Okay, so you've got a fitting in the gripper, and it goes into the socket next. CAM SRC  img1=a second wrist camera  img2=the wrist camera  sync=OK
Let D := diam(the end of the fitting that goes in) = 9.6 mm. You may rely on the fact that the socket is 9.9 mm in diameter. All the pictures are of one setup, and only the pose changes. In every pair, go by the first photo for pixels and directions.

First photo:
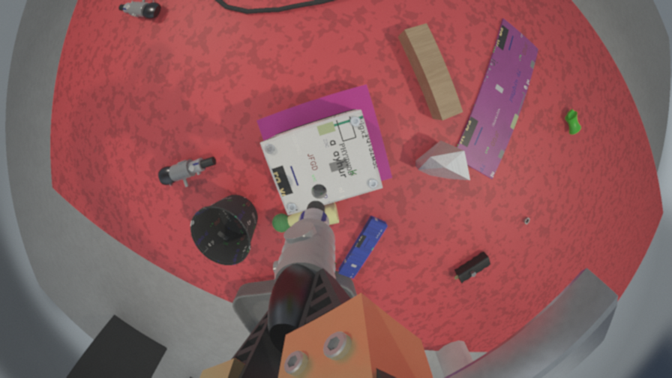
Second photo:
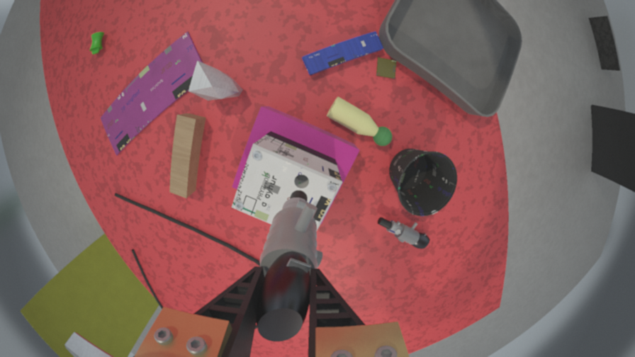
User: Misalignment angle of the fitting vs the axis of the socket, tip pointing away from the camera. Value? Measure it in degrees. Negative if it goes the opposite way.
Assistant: 0
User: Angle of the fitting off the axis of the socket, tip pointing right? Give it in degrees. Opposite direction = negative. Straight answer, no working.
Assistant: 0
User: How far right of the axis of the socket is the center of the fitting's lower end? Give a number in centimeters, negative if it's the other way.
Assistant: 0.00
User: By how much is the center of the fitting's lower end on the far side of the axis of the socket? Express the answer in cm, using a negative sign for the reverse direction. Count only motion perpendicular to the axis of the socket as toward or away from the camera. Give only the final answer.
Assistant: 0.00
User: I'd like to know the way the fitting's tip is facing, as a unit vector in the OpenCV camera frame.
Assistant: [0.00, -0.31, 0.95]

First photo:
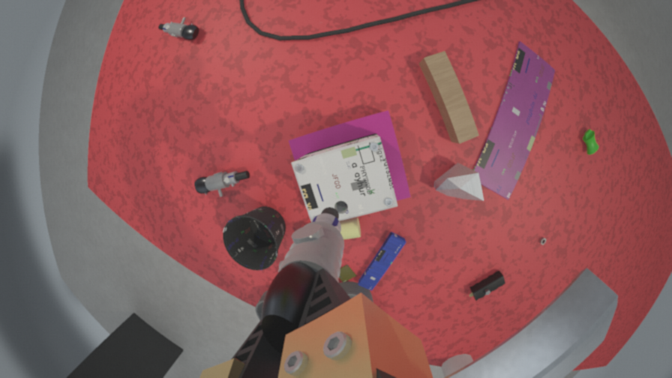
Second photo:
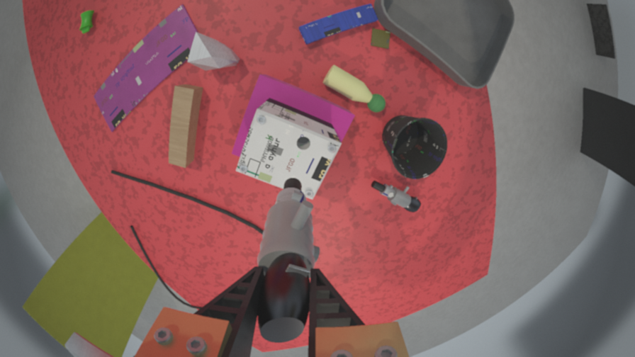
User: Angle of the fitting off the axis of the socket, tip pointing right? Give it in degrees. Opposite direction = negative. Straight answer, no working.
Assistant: -1
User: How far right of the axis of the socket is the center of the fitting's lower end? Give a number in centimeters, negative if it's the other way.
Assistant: -0.48
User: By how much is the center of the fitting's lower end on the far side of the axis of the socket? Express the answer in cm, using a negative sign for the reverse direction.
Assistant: -1.01
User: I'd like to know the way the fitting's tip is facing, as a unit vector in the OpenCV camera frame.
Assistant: [0.11, -0.25, 0.96]

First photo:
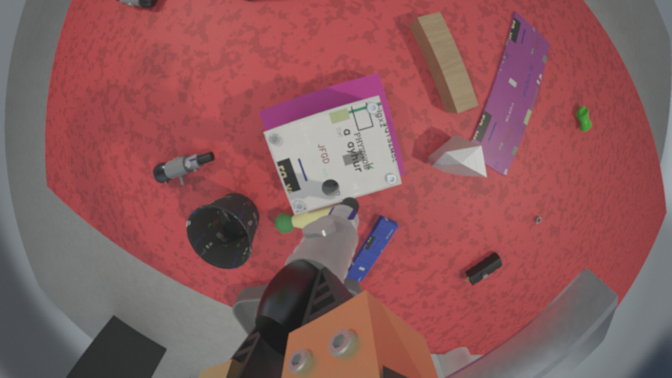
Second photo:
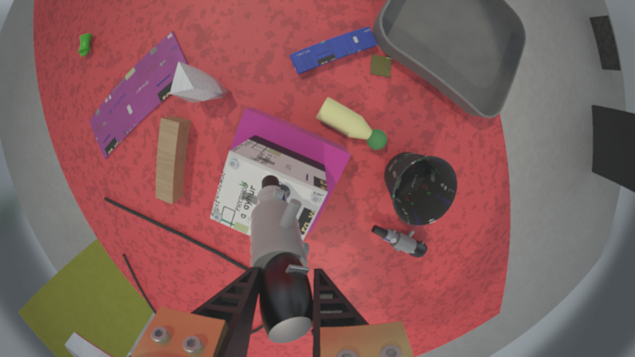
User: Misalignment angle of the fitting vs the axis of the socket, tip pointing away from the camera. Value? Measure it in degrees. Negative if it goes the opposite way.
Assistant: 0
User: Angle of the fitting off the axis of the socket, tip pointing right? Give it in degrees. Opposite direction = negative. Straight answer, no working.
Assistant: 15
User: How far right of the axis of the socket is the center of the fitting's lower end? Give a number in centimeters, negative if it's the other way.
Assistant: 0.98
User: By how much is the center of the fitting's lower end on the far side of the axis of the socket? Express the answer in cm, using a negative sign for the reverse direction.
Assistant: 0.60
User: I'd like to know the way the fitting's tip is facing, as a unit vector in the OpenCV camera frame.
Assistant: [0.26, -0.32, 0.91]

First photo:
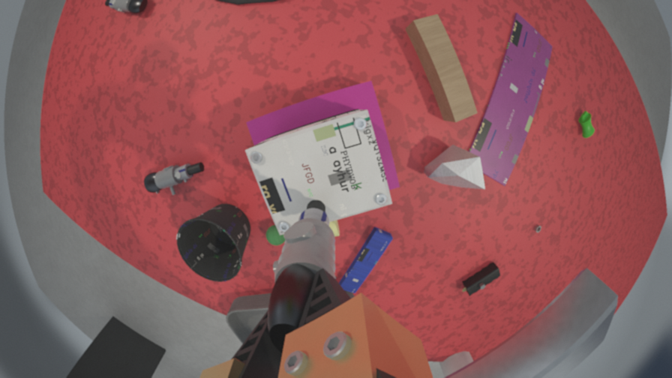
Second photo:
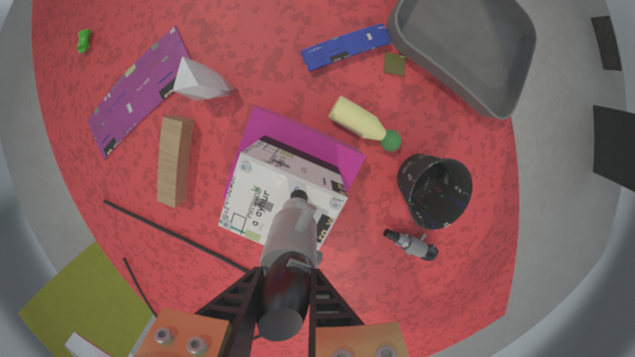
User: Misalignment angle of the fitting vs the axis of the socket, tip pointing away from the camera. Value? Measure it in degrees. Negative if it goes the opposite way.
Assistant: 0
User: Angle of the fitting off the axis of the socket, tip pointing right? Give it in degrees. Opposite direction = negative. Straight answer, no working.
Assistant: 0
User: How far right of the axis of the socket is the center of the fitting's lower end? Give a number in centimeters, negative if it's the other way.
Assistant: 0.00
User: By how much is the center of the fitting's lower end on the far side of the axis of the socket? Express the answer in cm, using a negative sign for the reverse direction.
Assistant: 0.00
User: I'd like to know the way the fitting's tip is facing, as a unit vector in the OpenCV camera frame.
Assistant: [0.00, -0.31, 0.95]
